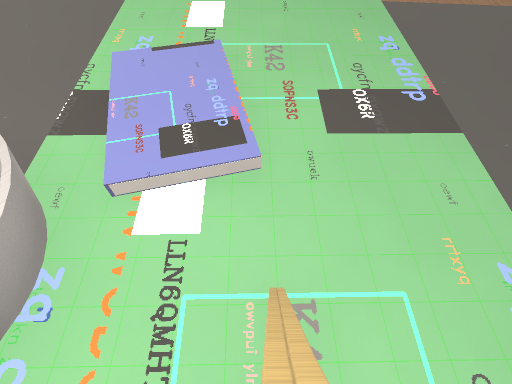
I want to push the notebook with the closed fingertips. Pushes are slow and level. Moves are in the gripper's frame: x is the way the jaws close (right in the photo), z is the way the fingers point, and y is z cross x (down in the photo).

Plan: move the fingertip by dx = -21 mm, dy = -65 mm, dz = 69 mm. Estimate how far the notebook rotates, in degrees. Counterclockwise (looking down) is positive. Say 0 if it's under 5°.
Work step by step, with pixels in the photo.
The push goes from [276, 292] to [235, 137].
In the photo, it goes mostly up.
The center of mass is at [176, 102].
The push's line passes right of the center of mass.
Pushing up, right of the center of mass, turns it counterclockwise.
Answer: 8
